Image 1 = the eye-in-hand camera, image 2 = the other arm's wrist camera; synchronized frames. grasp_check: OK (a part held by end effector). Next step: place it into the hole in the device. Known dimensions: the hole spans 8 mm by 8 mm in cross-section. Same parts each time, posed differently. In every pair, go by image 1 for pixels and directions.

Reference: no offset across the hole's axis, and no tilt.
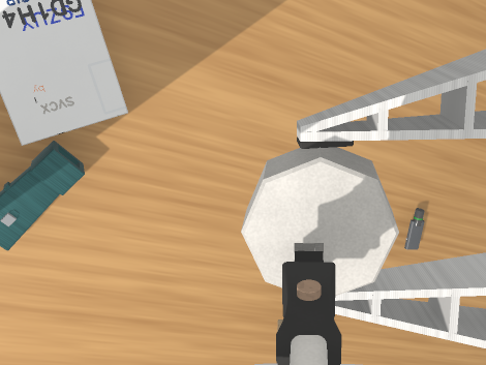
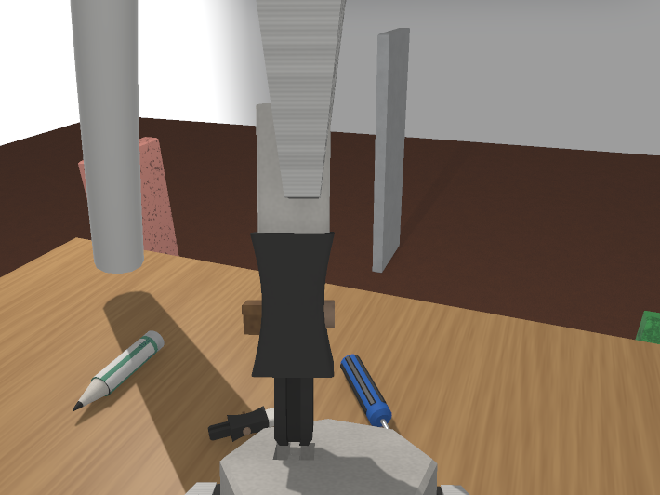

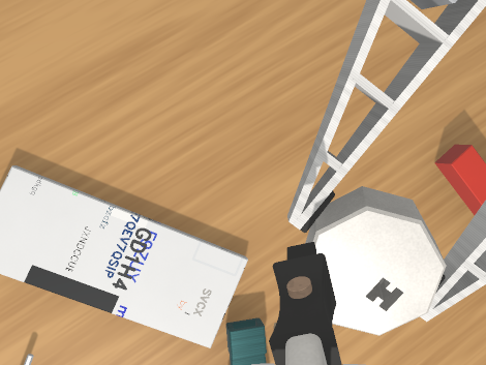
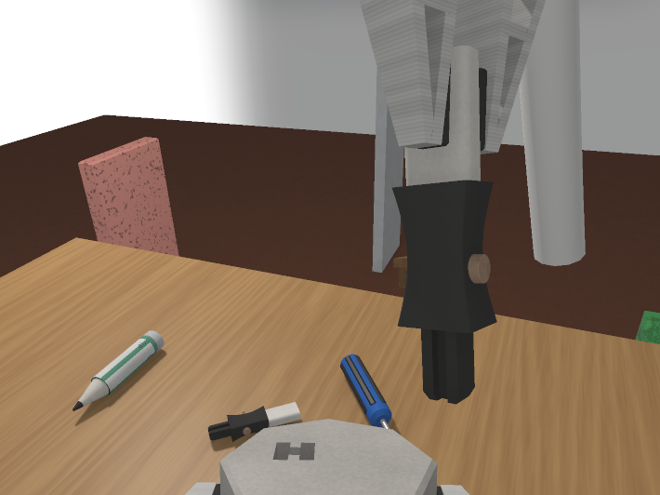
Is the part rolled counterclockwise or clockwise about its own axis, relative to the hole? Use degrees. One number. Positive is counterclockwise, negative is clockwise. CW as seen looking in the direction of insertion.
-39
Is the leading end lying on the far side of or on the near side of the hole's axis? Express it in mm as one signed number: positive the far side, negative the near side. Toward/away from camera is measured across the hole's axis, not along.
-22
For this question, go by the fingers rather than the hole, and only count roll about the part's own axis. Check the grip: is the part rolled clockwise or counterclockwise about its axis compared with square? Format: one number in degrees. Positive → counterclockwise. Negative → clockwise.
12
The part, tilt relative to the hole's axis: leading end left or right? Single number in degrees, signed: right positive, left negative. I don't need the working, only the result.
-2
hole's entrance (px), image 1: (384, 294)
